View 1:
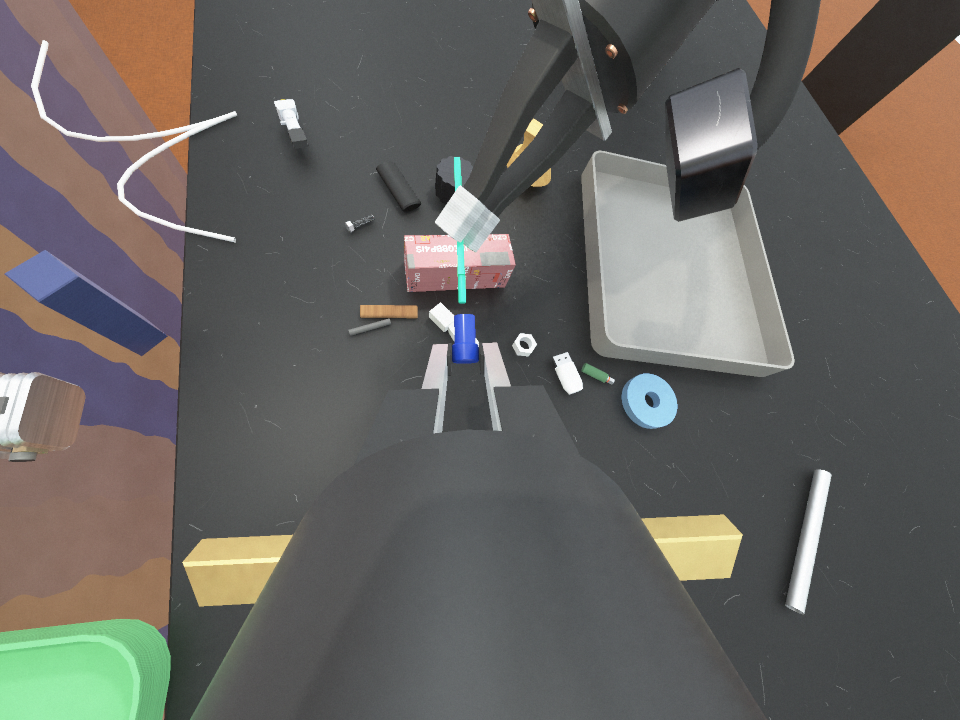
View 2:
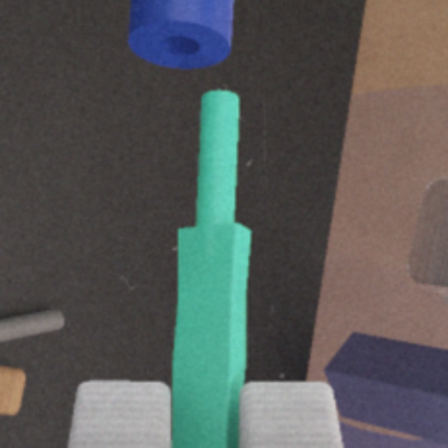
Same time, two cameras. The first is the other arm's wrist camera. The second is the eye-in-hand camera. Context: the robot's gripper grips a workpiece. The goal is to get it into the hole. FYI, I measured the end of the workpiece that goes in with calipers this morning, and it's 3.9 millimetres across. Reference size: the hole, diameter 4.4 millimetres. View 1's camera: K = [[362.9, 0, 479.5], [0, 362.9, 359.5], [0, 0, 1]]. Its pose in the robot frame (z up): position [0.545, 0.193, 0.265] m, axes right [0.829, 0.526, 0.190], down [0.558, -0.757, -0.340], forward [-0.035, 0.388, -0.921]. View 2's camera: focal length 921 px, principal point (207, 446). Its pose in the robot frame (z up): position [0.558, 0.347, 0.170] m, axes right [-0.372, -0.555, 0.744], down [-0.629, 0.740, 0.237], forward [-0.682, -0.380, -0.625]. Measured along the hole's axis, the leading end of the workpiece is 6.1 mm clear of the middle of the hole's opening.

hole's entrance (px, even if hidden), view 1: (464, 316)
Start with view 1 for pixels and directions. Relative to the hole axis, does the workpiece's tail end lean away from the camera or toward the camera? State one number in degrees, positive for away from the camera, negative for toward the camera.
-1
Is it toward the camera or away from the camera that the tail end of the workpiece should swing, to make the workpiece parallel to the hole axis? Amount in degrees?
1° away
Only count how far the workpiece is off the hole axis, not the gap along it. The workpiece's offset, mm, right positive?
-0.8 mm
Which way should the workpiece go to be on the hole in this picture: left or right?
right
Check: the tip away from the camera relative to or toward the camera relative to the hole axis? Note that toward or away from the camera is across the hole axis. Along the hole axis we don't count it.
toward
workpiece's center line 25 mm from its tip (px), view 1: (460, 255)
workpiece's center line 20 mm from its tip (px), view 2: (212, 288)
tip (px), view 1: (462, 302)
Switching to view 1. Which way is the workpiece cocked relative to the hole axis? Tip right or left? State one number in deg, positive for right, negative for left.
0
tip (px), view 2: (220, 97)
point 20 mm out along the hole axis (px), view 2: (168, 232)
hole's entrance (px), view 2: (179, 45)
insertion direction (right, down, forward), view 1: [0.03, 0.99, -0.13]
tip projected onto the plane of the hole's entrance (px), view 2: (223, 40)
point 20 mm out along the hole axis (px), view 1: (463, 279)
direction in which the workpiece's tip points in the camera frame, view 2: [0.04, -1.00, 0.03]
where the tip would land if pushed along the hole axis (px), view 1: (462, 314)
